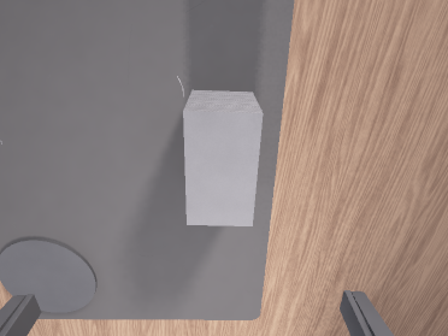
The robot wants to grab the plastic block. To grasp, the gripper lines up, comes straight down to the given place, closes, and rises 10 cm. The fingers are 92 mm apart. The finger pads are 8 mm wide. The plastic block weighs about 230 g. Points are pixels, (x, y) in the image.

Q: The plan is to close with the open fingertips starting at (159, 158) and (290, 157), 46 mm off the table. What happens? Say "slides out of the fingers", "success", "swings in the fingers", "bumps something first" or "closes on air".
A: success
